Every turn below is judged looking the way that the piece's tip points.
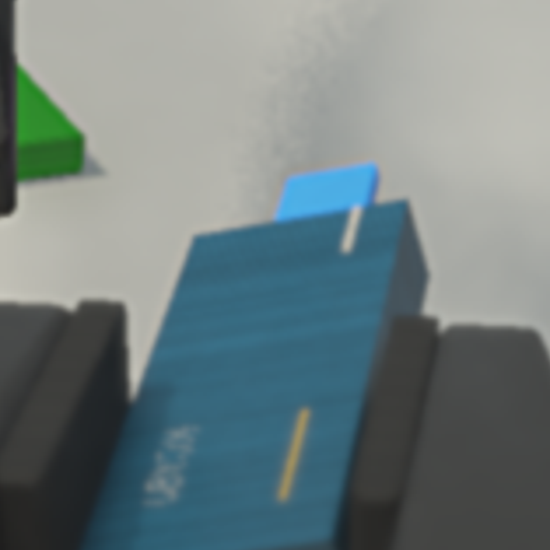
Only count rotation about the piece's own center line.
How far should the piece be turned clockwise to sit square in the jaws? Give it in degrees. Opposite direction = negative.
14

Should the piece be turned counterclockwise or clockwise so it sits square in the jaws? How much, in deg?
14° clockwise
